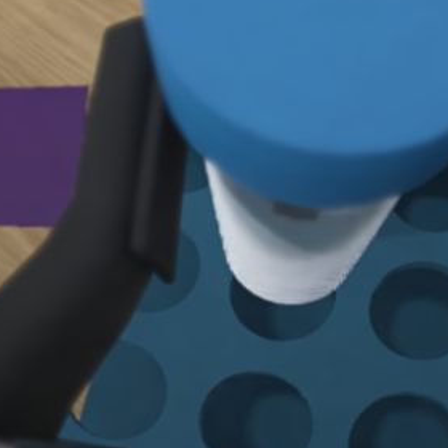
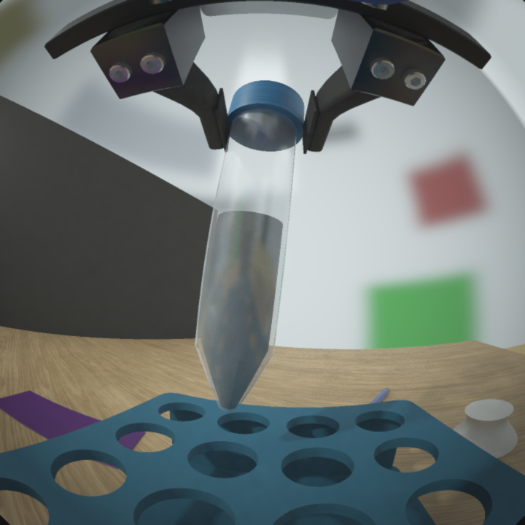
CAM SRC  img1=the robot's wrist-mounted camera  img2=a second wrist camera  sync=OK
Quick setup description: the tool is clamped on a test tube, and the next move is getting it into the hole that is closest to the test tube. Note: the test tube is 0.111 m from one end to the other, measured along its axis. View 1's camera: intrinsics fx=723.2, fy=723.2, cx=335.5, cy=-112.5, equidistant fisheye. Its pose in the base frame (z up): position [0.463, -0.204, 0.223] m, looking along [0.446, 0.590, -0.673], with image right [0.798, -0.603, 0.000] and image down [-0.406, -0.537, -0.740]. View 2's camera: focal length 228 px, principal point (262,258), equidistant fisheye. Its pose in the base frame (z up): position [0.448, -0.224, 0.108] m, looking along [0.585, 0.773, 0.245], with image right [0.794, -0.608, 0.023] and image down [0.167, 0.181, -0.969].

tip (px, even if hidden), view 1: (286,261)
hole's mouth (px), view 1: (282,291)
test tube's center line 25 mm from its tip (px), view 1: (291,235)
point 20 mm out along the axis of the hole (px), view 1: (276,266)
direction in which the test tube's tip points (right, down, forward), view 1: [-0.10, 0.65, 0.76]
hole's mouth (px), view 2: (222,457)
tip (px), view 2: (228,407)
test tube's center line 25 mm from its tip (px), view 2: (235,337)
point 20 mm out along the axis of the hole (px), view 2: (221,411)
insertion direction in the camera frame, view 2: [-0.02, 0.97, -0.25]
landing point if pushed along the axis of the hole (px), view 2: (229,457)
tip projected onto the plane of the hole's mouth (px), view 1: (292,289)
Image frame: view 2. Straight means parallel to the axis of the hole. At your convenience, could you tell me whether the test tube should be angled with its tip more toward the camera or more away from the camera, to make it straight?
Toward
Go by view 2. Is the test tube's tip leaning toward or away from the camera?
It's leaning away from the camera.
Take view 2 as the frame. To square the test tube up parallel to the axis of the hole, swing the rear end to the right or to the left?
left
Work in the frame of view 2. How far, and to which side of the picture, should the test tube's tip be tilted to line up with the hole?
4° to the right
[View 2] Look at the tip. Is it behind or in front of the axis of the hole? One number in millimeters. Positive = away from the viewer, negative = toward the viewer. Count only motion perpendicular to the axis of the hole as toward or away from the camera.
0
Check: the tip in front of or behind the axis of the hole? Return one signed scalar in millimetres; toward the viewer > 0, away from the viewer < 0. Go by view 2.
0
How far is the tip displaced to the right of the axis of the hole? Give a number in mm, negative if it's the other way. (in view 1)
+2
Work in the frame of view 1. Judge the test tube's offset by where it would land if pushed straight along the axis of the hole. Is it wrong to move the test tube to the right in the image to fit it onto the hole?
Yes
